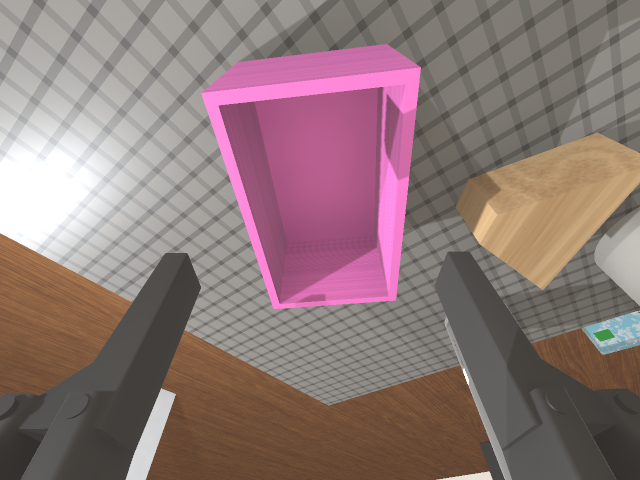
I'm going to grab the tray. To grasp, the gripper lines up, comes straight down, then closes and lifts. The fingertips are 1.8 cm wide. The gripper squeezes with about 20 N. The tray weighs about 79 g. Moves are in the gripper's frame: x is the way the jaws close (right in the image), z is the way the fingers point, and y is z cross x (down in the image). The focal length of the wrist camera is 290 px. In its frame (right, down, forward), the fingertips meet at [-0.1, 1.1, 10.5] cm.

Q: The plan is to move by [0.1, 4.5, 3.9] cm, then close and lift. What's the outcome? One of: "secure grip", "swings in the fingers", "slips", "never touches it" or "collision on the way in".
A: secure grip

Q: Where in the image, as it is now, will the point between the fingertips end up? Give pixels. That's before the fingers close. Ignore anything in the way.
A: [320, 276]

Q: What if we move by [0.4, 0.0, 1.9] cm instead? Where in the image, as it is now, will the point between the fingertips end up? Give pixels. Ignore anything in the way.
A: [328, 236]

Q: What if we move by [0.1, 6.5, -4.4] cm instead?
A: [320, 467]
